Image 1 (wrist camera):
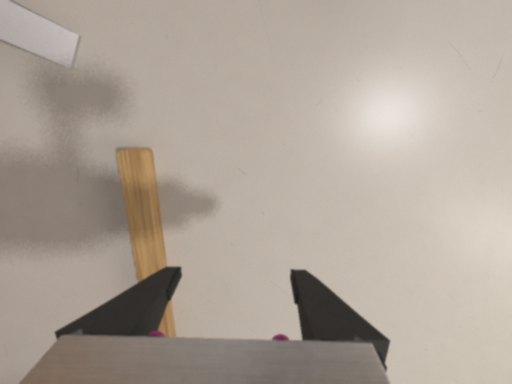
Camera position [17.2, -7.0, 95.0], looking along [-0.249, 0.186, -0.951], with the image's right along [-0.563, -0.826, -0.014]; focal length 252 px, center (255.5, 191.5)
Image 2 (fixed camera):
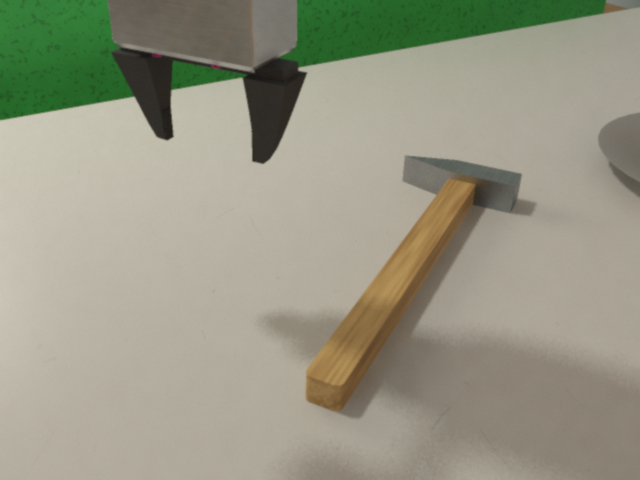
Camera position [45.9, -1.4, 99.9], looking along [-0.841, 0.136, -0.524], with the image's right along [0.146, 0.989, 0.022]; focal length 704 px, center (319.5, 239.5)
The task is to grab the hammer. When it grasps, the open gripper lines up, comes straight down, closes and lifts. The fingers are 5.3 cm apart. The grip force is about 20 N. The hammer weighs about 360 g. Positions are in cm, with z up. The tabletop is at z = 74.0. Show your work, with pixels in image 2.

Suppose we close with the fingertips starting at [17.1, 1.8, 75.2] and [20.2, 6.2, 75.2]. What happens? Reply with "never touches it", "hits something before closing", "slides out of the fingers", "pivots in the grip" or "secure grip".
Open fingertips: [291, 348] and [383, 381]
Their height above the table: 1.2 cm
Way in: clear.
The fingers overlap it by 0.5 cm from their tips.
Width at the pads: 2.0 cm
Once gripped, the pads press on it head-on.
Weight: about 360 g
Center of mass: [461, 194], 21.9 cm horizontally from the middle of where it's gripped
That's more twist than the pads can resist.
Answer: pivots in the grip
